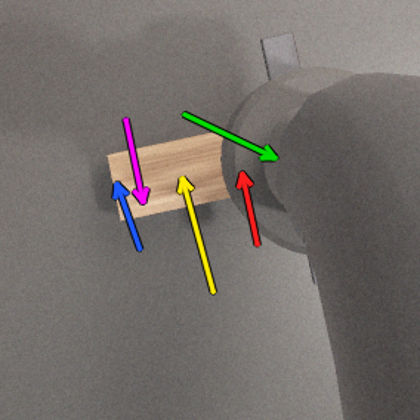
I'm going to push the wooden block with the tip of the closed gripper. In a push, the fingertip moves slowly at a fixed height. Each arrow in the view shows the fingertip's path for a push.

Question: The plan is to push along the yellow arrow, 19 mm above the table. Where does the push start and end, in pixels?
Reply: From [213, 292] to [182, 178]

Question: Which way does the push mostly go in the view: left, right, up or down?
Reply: up

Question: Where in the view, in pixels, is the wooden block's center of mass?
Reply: [181, 172]

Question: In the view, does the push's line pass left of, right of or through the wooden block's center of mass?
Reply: Through it

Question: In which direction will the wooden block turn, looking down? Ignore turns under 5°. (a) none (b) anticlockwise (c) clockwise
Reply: a
